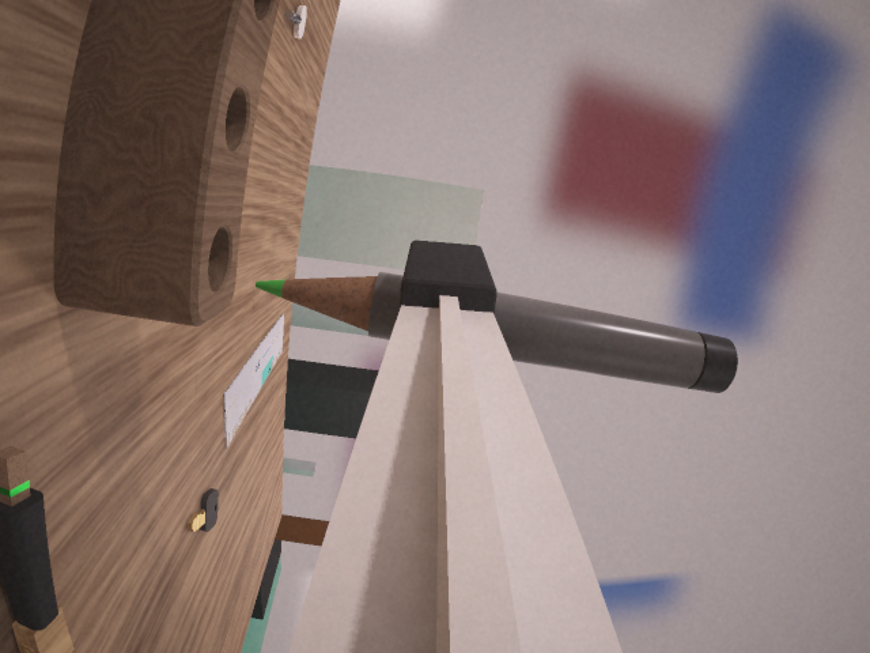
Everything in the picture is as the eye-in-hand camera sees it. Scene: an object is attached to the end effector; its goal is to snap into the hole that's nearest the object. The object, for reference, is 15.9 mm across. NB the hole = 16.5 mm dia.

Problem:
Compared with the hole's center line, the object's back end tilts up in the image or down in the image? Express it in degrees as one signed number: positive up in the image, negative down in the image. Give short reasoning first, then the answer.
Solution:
Leading end at [256, 284]
50 mm back along its center line: [454, 317]
If it were straight, that would be at [453, 310]
The difference has a component of 6.6 px down in the image
At about 4.06 px/mm, that's 6.6 / 4.06 = 1.6 mm
Its back end leans asin(1.6 / 50) = 2° that way, so its leading end points up in the image
Answer: -2

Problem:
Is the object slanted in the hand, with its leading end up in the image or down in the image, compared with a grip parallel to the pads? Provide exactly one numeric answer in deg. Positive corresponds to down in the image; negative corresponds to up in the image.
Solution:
-5

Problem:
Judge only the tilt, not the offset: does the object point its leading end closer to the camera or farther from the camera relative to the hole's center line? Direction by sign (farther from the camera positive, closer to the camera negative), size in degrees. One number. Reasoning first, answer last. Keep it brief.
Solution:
If it were straight, the object would be seen about 75° from end-on
It's seen about 70° from end-on
Its back end leans 75 - 70 = 5° closer to the camera, so its leading end points farther from the camera
Answer: 5

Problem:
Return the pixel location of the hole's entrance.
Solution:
[221, 259]

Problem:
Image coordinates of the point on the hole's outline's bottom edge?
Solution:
[217, 292]

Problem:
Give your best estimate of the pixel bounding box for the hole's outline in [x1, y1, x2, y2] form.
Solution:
[209, 227, 231, 292]

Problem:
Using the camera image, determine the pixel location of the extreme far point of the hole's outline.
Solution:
[230, 261]

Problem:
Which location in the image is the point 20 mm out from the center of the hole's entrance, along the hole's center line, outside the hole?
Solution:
[295, 268]

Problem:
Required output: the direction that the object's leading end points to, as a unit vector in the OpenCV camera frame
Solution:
[-0.98, -0.17, -0.04]

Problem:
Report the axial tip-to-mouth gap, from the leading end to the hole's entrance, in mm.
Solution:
10.5 mm

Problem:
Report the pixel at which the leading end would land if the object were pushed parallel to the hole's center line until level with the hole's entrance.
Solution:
[218, 279]

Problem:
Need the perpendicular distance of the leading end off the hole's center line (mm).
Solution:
5.1 mm
